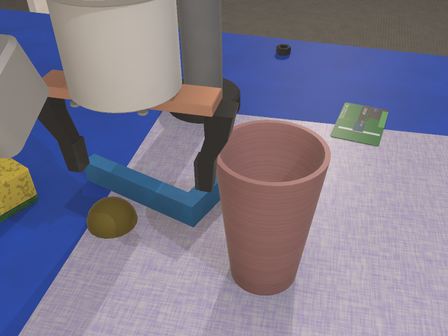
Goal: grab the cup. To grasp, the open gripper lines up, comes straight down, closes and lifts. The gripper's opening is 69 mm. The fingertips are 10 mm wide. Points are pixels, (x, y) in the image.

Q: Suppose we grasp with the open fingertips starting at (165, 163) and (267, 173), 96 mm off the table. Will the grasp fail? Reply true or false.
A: false
